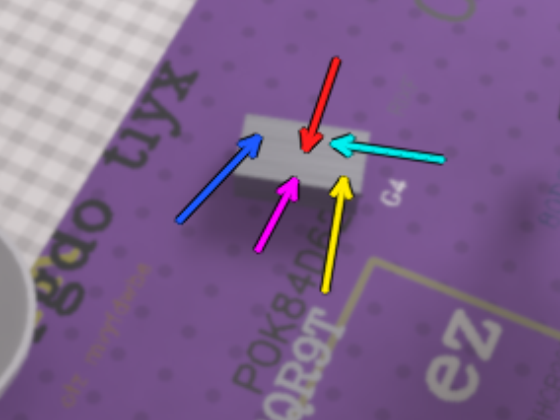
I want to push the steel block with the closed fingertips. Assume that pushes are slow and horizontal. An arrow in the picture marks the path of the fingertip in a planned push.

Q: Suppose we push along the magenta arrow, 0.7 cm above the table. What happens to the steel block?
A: It slides along with almost no turn.
